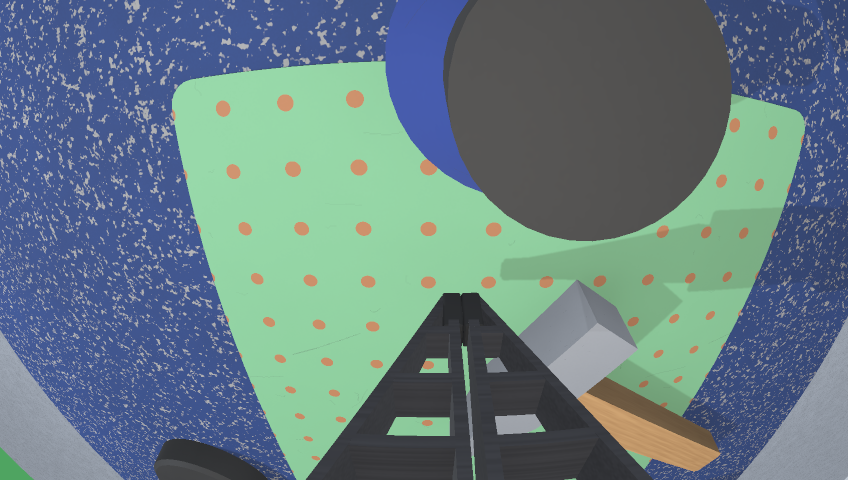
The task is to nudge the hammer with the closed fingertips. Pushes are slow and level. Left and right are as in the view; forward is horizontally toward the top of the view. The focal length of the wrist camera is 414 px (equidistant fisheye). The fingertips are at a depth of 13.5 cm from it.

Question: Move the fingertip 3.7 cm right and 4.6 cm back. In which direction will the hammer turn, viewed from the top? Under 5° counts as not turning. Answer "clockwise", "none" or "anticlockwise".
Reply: none

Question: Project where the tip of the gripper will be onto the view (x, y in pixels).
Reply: [543, 387]

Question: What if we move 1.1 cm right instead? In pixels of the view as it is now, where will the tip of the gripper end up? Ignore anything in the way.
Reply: [491, 303]

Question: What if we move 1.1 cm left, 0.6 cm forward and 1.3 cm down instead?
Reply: [426, 265]
